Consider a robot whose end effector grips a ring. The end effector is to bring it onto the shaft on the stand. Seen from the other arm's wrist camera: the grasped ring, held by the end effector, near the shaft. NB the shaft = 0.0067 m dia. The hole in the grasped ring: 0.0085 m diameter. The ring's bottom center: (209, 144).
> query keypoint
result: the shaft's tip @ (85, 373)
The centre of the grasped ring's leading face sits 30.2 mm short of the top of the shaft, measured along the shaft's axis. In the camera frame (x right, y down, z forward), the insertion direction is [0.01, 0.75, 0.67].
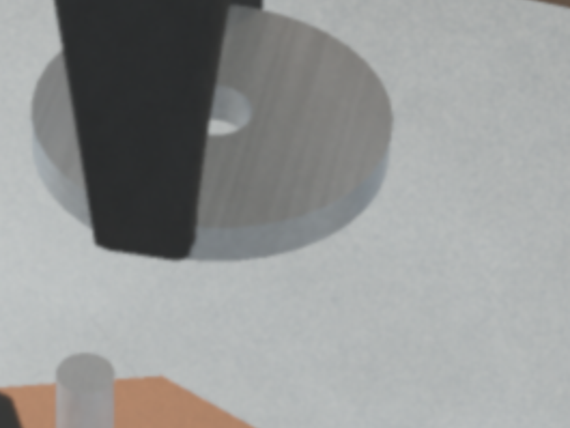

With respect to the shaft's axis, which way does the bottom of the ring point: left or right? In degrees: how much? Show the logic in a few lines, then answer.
Bottom at (209, 144)
10 mm back along its center line: (213, 69)
If it were straight, that would be at (213, 69)
The difference has a component of 0.0 px left
At about 9.68 px/mm, that's 0.0 / 9.68 = 0.0 mm
Its back end leans asin(0.0 / 10) = 0° that way
Final answer: 0°
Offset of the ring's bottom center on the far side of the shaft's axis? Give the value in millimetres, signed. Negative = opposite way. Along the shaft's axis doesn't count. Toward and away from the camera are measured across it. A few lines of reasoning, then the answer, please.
Bottom at (209, 144), shaft at (85, 373)
Gap along the axis ≈ 30.2 mm
Pushed straight on, it lands at (198, 349)
Its miss has a component of 28.3 px away from the camera
Scale that way ≈ 6.11 px/mm
Offset = 28.3 / 6.11 = 4.6 mm
Final answer: 4.6
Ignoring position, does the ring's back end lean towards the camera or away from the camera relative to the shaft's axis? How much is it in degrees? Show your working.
If it were straight, the ring would be seen about 51° from end-on
It's seen about 51° from end-on
Its back end leans 51 - 51 = 0°
Final answer: 0°
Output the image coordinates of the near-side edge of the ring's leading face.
(209, 263)
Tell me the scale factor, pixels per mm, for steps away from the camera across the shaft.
6.2
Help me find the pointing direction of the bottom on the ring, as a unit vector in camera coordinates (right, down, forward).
[0.01, 0.75, 0.67]
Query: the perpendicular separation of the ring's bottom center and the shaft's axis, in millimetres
13.6 mm
